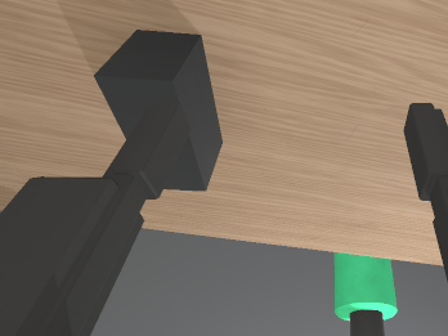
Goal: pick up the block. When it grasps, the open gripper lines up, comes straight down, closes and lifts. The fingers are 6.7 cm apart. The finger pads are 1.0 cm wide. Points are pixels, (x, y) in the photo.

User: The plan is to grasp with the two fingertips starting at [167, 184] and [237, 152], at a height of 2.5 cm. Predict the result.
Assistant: It slips out as the fingers close.
